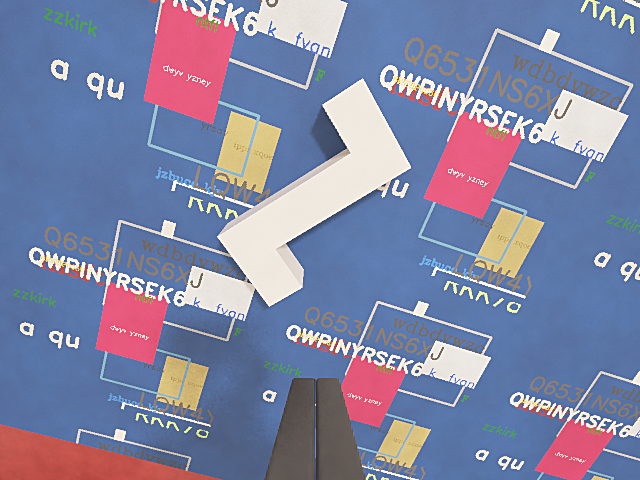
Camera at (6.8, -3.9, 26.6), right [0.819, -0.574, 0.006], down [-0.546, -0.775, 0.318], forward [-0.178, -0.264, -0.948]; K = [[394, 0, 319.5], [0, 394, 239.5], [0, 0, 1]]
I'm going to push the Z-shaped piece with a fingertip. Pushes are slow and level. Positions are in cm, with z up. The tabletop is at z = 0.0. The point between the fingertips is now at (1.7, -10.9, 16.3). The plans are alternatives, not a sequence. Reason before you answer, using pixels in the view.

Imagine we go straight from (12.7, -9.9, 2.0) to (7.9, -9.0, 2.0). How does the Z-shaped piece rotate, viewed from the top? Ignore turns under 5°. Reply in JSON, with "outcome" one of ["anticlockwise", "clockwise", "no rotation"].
Center of mass: (312, 197)
Path: (454, 132) to (380, 167)
The line of the push goes through the center of mass.
That leaves almost no lever to turn it.
Answer: {"outcome": "no rotation"}

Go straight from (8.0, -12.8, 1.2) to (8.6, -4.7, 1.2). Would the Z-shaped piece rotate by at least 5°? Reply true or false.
Center of mass: (312, 197)
Path: (409, 212) to (349, 100)
Looking along the push, its line passes 5.0 cm right of the center of mass.
Pushing on the right turns it counterclockwise.
Answer: true

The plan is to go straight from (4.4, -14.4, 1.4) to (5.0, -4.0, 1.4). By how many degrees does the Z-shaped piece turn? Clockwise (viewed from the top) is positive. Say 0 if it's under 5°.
Center of mass: (312, 197)
Path: (377, 259) to (295, 126)
Looking along the push, its line passes 1.5 cm right of the center of mass.
Pushing on the right turns it counterclockwise.
Answer: -43

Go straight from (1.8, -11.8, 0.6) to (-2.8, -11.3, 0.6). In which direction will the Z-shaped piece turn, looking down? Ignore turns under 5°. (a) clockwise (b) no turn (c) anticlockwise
Center of mass: (312, 197)
Path: (324, 247) to (268, 277)
Looking along the push, its line passes 3.7 cm left of the center of mass.
Pushing on the left turns it clockwise.
Answer: a

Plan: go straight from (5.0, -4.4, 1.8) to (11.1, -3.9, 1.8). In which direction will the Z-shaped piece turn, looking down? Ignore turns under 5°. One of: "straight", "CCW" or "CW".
Center of mass: (312, 197)
Path: (298, 133) to (378, 62)
Looking along the push, its line passes 3.6 cm left of the center of mass.
Pushing on the left turns it clockwise.
Answer: CW
